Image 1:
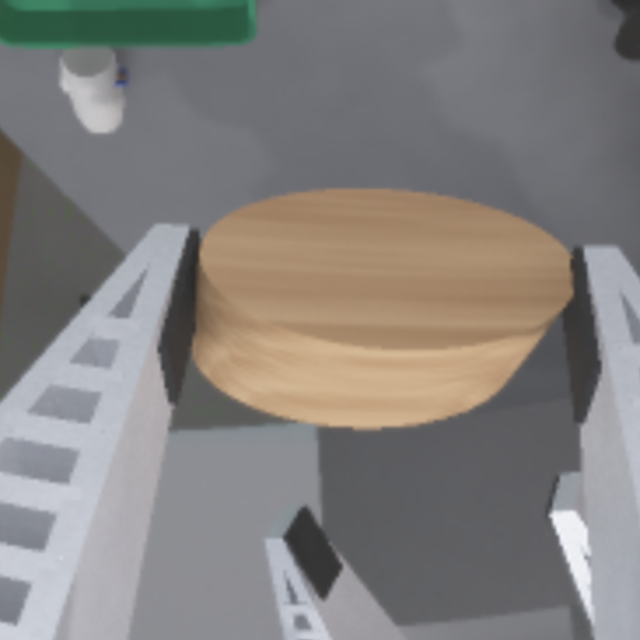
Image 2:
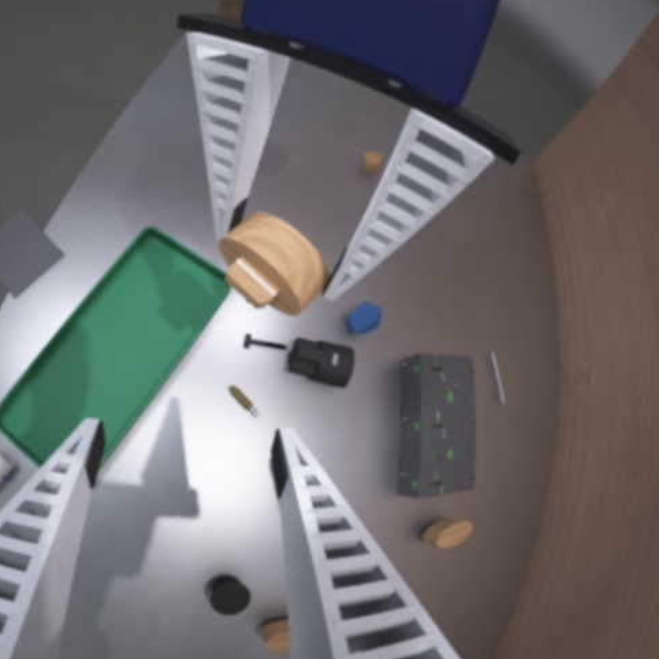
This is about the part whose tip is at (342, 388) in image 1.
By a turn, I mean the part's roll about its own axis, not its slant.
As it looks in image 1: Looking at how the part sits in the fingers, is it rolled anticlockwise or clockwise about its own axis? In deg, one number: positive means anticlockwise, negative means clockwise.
8
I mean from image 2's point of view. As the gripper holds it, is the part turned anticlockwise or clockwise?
clockwise
